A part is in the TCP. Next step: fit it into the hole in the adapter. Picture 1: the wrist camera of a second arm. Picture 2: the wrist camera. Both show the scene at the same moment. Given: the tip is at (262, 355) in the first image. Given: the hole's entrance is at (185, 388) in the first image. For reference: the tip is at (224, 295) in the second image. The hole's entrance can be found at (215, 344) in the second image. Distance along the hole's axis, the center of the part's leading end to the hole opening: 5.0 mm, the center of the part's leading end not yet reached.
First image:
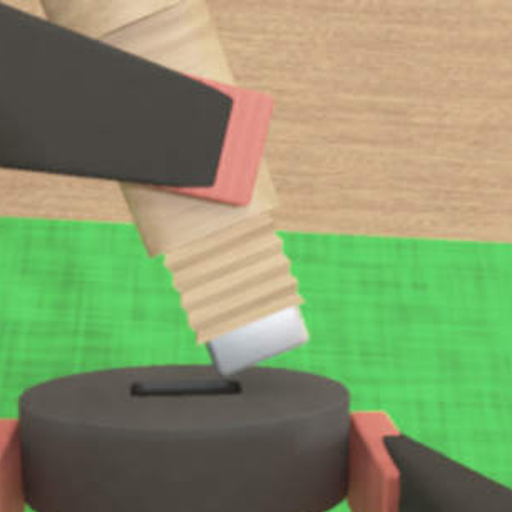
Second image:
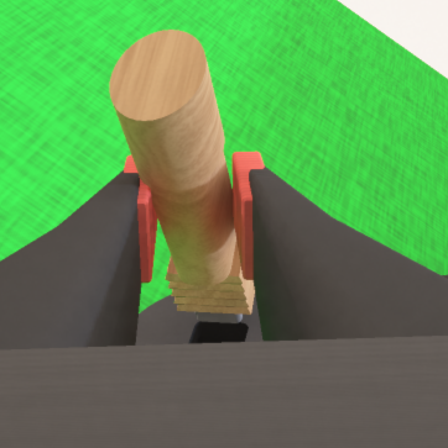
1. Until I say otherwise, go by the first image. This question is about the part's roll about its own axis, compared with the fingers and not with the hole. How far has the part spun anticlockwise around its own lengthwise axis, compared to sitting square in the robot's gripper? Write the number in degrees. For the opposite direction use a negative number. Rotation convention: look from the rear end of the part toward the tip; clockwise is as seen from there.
-12

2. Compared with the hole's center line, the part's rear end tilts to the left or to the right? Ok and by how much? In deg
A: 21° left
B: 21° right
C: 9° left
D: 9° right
A

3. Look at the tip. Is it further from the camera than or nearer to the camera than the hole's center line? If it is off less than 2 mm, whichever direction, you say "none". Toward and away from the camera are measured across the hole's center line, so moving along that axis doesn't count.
none

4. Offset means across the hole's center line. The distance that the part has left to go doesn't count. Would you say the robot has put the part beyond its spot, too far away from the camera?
Yes
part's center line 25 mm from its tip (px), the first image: (204, 206)
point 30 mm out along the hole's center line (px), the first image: (182, 196)
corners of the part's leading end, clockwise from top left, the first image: (218, 367), (302, 333), (309, 342), (220, 378)
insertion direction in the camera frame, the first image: [0.02, 0.96, 0.27]
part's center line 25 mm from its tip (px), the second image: (205, 234)
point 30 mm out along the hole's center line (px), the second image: (203, 236)
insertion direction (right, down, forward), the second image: [0.09, 0.85, 0.52]
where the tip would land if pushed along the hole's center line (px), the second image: (225, 312)
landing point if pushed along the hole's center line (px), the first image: (262, 386)

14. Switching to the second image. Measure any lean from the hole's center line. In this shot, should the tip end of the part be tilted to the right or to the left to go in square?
It should be tilted to the left.
